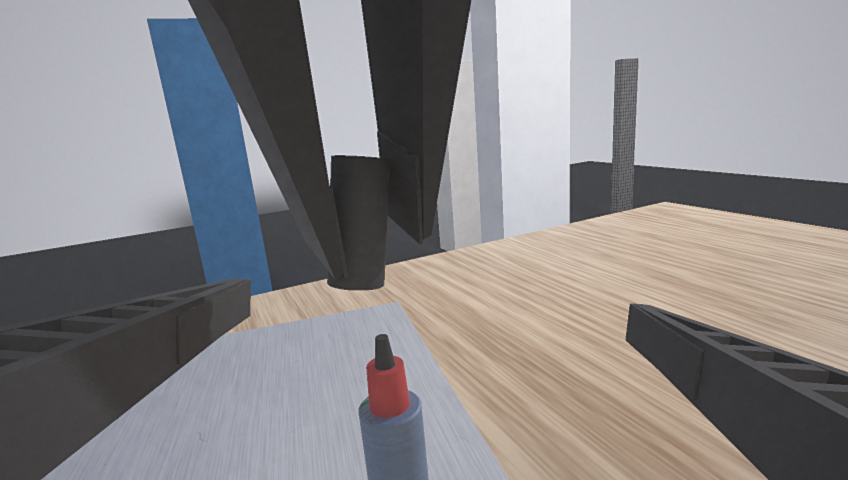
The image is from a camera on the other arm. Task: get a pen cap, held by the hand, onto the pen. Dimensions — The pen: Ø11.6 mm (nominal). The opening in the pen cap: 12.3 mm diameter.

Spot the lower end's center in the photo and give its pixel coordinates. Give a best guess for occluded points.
(356, 284)

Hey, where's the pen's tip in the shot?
(381, 336)

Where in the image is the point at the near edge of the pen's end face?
(382, 339)

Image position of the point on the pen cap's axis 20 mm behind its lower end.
(358, 207)

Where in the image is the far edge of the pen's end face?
(381, 334)

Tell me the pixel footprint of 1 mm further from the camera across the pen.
1.7

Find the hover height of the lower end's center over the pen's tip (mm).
16.5 mm

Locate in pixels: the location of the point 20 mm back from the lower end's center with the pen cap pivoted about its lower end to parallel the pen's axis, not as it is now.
(346, 209)

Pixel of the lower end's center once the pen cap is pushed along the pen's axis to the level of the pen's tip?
(363, 342)

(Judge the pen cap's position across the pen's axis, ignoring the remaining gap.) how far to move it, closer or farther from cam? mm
farther, 1.4 mm

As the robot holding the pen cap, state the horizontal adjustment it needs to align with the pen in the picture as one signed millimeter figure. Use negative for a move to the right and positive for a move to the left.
-5.0 mm

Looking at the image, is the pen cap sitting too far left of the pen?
Yes

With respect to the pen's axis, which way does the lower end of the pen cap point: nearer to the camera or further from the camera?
Nearer

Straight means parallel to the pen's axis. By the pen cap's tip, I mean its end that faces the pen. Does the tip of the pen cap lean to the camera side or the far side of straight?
It leans to the camera side, by 8°.

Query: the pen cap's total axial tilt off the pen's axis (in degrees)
12°
